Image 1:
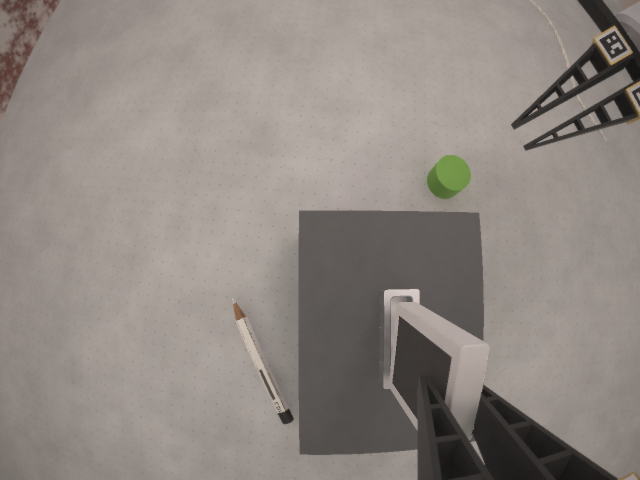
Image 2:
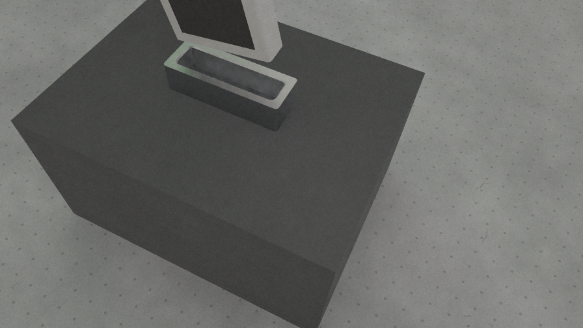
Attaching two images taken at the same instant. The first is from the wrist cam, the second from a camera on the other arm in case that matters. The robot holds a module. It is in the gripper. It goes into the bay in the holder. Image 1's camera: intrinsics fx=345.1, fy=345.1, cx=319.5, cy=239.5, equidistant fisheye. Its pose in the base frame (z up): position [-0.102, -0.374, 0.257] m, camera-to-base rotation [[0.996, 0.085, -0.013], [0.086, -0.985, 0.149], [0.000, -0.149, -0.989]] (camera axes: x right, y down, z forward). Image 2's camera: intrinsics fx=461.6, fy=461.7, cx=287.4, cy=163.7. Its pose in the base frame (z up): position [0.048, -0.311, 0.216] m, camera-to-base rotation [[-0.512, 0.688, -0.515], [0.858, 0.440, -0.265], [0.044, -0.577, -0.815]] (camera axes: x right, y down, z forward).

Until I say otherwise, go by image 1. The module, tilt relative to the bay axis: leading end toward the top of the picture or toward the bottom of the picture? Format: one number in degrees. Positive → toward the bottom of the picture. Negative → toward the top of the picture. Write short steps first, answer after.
Leading end at (403, 346)
50 mm back along its center line: (448, 393)
If it were straight, that would be at (438, 368)
The difference has a component of 26.2 px toward the bottom of the picture
At about 2.85 px/mm, that's 26.2 / 2.85 = 9.2 mm
Its tail end leans asin(9.2 / 50) = 11° that way, so its leading end points toward the top of the picture
Final answer: -11
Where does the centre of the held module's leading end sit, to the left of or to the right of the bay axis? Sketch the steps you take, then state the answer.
Leading end at (403, 346), bay at (402, 339)
Gap along the axis ≈ 12.3 mm
Pushed straight in, it lands at (397, 342)
Its miss has a component of 4.7 px left
Scale that way ≈ 1.93 px/mm
Offset = 4.7 / 1.93 = 2.4 mm
Final answer: Left
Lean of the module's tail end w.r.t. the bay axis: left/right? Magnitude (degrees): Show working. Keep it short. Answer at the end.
Leading end at (403, 346)
50 mm back along its center line: (448, 393)
If it were straight, that would be at (438, 368)
The difference has a component of 12.5 px right
At about 2.8 px/mm, that's 12.5 / 2.8 = 4.5 mm
Its tail end leans asin(4.5 / 50) = 5° that way, so its leading end points left
Final answer: Right, 5°
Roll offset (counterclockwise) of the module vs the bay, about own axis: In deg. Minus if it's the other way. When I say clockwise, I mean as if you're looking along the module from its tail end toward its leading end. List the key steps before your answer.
Across its leading end, its midline runs from (398, 386) to (407, 302)
Matched to the bay, that would run from (399, 386) to (405, 302)
So it's rolled about 2° clockwise
Final answer: -2
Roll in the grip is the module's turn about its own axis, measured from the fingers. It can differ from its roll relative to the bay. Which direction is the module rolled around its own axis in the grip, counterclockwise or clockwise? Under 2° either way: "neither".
Clockwise
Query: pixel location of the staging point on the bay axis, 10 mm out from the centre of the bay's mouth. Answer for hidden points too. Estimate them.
(406, 342)
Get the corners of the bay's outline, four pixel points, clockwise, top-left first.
(391, 296), (412, 296), (411, 380), (390, 382)
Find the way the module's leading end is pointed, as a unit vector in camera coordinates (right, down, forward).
[-0.09, -0.04, 1.00]
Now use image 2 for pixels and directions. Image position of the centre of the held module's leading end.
(228, 42)
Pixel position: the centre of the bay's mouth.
(230, 71)
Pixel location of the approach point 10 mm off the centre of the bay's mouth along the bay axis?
(228, 52)
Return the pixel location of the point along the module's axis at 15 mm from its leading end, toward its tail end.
(216, 9)
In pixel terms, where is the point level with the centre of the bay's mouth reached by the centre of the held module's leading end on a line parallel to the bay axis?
(230, 67)
